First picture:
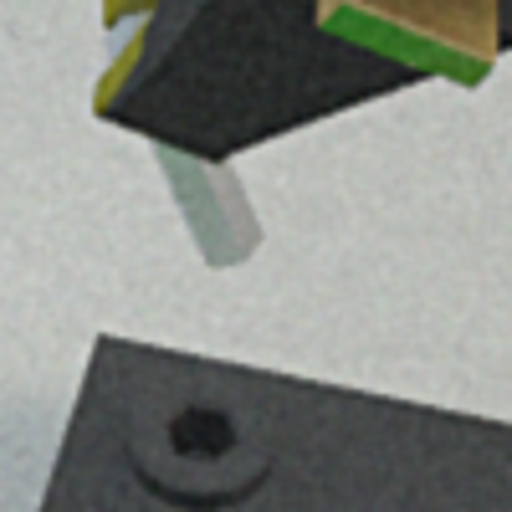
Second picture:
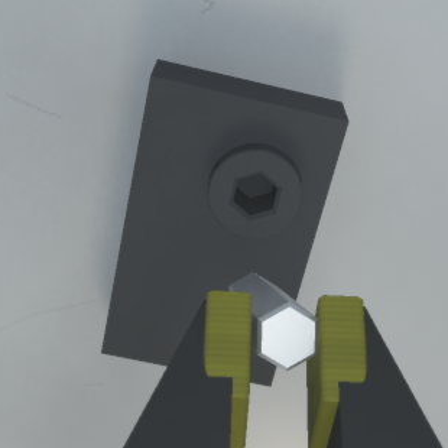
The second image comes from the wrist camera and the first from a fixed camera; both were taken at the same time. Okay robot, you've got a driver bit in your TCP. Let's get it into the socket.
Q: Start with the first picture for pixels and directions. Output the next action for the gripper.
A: Tilt the driver bit's back end 20 deg right and 7 deg to the near side, pivoting on its tip. Roll it 11 deg clockwise, as seen from its back end. Shift the driver bit 3.3 mm left and 0.7 mm to the far side. Then guide it straight in.
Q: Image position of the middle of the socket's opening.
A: (201, 430)
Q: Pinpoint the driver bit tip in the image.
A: (232, 246)
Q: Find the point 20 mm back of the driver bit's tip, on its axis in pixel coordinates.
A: (185, 142)
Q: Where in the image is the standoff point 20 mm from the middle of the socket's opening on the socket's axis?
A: (204, 346)
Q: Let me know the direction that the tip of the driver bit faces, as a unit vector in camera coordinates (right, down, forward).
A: [0.35, 0.76, 0.54]
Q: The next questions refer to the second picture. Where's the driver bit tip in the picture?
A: (251, 298)
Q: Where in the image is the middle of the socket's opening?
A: (255, 195)
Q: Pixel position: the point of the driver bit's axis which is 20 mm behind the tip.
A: (267, 315)
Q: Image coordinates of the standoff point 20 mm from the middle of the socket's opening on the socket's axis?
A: (255, 231)
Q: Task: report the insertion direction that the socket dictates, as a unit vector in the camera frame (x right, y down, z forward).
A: [0.01, -0.48, 0.88]
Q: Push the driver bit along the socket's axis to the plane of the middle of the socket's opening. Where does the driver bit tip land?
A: (251, 209)
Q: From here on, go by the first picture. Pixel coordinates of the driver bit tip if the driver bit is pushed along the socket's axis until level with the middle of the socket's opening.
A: (224, 435)
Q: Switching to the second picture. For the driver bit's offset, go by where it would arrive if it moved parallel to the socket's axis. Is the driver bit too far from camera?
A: Yes
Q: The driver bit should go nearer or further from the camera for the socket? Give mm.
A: Nearer, 3.3 mm.
